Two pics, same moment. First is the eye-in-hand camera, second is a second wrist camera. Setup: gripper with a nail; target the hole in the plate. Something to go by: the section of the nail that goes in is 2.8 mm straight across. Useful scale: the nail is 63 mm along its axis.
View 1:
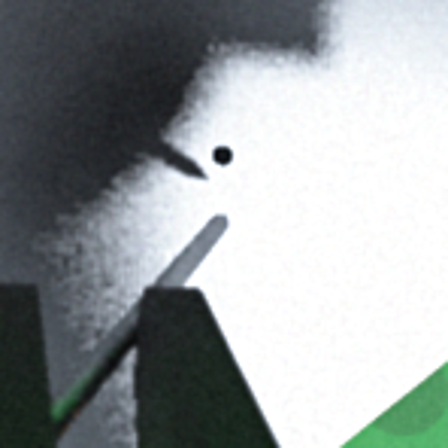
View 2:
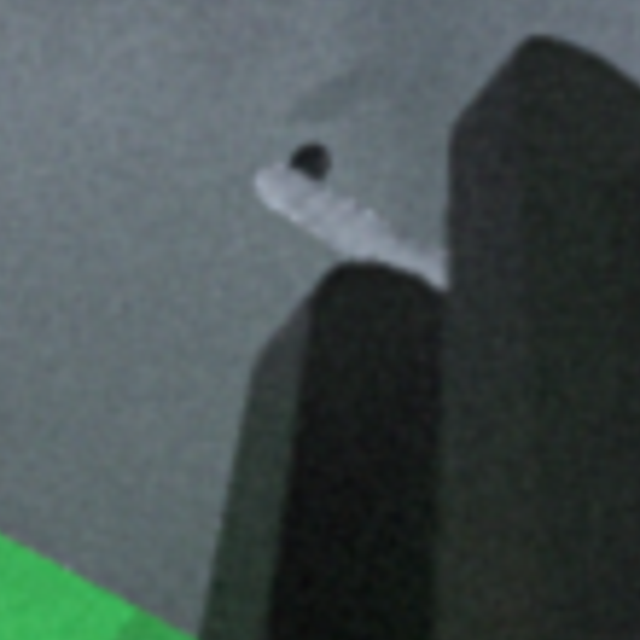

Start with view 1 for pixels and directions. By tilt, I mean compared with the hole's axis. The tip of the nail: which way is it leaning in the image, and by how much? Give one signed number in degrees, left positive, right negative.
-20°
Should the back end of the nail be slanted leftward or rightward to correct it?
It should be slanted rightward.
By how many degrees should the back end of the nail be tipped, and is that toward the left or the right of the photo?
20°, toward the right.
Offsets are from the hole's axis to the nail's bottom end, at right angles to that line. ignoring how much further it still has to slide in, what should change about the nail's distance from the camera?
make it closer
